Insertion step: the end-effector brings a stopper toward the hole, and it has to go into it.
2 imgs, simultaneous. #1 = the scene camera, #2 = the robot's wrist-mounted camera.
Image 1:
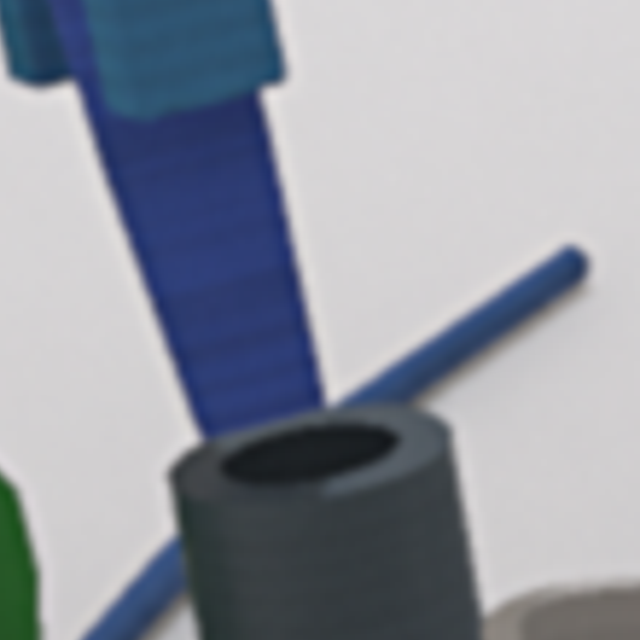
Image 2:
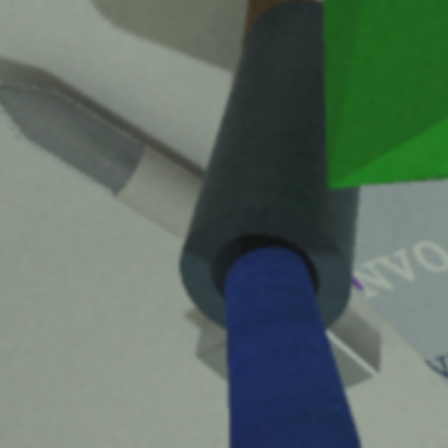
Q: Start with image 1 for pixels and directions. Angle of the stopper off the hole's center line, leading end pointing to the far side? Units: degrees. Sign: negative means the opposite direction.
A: -16
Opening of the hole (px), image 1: [309, 453]
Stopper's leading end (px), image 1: [263, 422]
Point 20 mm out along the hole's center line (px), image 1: [267, 214]
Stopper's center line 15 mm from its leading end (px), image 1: [211, 239]
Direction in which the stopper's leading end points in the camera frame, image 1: [0.25, 0.96, 0.12]
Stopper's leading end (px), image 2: [266, 280]
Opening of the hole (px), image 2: [264, 277]
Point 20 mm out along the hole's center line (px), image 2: [235, 425]
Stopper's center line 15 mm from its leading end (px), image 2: [284, 390]
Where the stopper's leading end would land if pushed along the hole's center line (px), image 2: [270, 259]
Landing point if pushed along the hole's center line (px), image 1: [270, 461]
